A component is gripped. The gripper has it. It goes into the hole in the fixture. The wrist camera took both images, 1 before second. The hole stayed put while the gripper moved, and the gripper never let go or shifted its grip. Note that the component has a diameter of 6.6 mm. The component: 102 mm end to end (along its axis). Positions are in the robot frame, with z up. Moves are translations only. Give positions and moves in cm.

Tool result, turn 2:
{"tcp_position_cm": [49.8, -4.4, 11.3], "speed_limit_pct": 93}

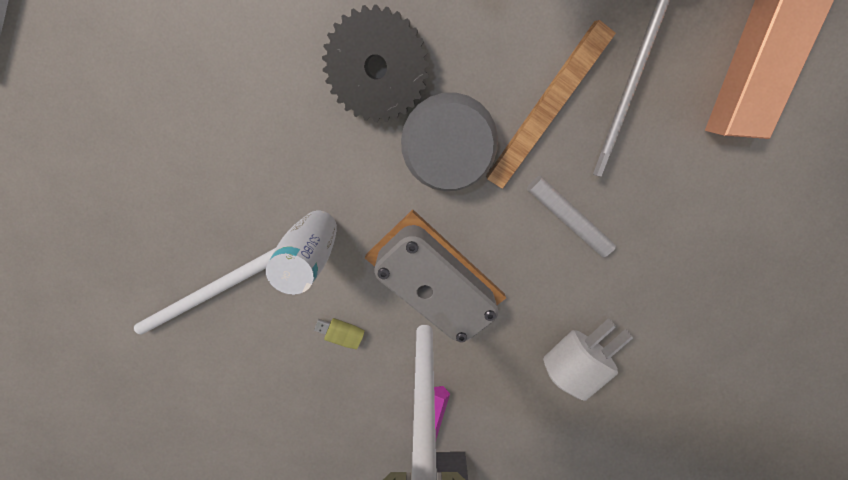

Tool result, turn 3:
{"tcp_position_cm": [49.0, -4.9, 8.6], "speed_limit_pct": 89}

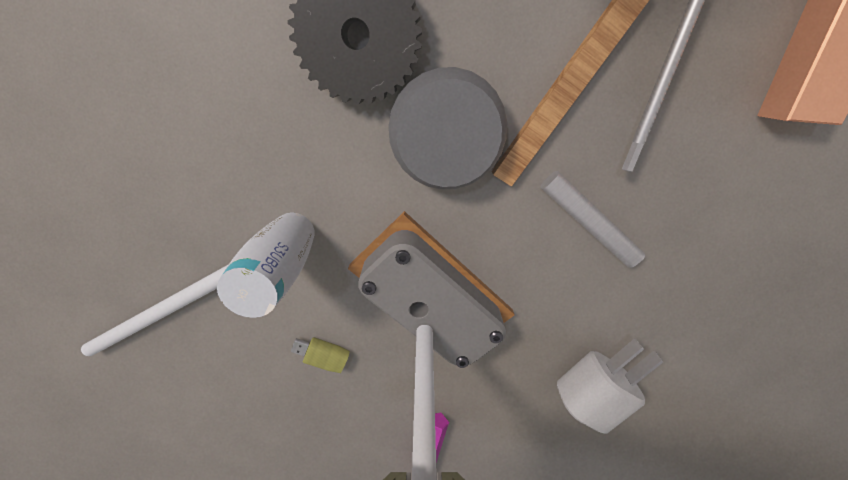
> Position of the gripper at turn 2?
[49.8, -4.4, 11.3]
